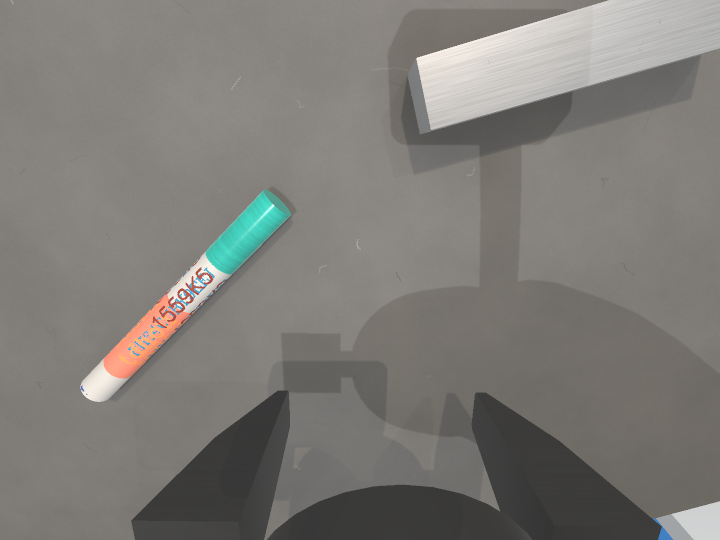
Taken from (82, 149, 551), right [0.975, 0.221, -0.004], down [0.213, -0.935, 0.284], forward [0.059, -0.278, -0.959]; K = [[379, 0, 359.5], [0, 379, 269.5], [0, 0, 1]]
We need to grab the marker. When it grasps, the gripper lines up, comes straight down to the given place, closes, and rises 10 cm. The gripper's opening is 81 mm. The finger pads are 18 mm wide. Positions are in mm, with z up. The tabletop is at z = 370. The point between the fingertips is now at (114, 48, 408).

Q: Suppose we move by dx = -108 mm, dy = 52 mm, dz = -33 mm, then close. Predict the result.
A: A finger hits the marker on the way in.

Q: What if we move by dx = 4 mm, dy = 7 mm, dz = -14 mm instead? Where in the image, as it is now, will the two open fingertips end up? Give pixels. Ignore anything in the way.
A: (306, 377) and (478, 378)

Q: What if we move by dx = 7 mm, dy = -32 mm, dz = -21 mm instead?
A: (300, 435) and (456, 437)

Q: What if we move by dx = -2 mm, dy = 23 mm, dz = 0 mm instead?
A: (294, 360) and (485, 363)

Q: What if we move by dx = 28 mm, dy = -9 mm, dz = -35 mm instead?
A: (349, 391) and (499, 393)
